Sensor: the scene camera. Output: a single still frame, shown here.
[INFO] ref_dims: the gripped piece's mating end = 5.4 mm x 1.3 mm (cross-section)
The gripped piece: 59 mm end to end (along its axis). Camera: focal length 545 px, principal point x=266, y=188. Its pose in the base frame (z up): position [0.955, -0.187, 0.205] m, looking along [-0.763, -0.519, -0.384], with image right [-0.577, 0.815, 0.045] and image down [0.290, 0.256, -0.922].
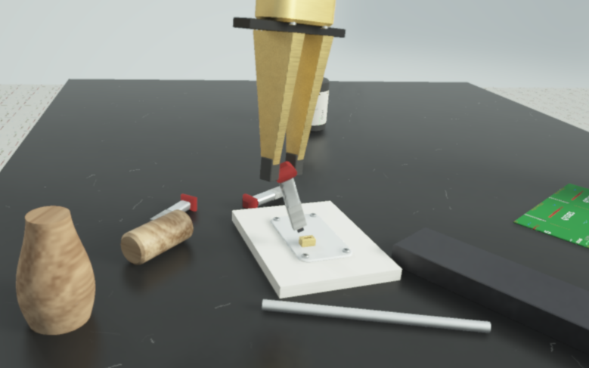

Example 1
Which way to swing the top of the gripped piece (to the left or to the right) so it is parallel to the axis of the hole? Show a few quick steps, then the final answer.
Tip at x=300, y=231
50 mm back along its center line: x=284, y=176
If it were straight, that would be at x=305, y=167
The difference has a component of 20.0 px to the left
At about 1.44 px/mm, that's 20.0 / 1.44 = 13.9 mm
Its top leans asin(13.9 / 50) = 16° that way, so its tip points to the right
Answer: Right
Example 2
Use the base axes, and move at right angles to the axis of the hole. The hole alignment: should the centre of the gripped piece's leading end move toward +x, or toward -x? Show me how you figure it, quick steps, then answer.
Move to the right ≈ 5.3 mm, along [-0.49, 0.87, 0.00]
Move away from the viewer ≈ 1.9 mm, along [-0.87, -0.49, 0.00]
x: 5.3 × -0.49 + 1.9 × -0.87 = -4.2 mm
Answer: -x
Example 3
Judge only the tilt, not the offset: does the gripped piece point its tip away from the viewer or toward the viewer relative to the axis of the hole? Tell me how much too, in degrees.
13 degrees away
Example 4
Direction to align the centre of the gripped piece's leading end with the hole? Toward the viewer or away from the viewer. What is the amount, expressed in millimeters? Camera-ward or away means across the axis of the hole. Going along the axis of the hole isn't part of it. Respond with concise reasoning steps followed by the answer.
Tip at x=300, y=231, hole at x=307, y=237
Gap along the axis ≈ 5.4 mm
Pushed straight in, it lands at x=300, y=237
Its miss has a component of 1.2 px toward the viewer
Scale that way ≈ 0.62 px/mm
Offset = 1.2 / 0.62 = 1.9 mm
Answer: 1.9 mm away
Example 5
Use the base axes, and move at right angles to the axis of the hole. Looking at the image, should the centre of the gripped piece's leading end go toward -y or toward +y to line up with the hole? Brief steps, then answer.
Move to the right ≈ 5.3 mm, along [-0.49, 0.87, 0.00]
Move away from the viewer ≈ 1.9 mm, along [-0.87, -0.49, 0.00]
y: 5.3 × 0.87 + 1.9 × -0.49 = 3.7 mm
Answer: +y
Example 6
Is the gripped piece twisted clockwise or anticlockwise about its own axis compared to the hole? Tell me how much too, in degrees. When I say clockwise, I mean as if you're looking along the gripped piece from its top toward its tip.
Unclear from this view: somewhere between 55 degrees clockwise and 8 degrees anticlockwise. I'd look again from closer, or from another side.
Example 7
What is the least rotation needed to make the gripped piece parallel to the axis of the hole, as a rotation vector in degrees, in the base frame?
[-8, -19, 0]
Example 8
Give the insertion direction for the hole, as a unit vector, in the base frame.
[0.00, 0.00, -1.00]
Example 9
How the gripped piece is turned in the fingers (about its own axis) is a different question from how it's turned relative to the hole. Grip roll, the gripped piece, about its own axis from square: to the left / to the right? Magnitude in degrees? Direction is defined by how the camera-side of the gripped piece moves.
Hard to tell from this view: probably between 54 degrees left and 9 degrees right. I'd look again from closer, or from another side.
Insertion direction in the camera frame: [-0.04, 0.92, 0.38]
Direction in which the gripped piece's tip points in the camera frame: [0.26, 0.80, 0.54]
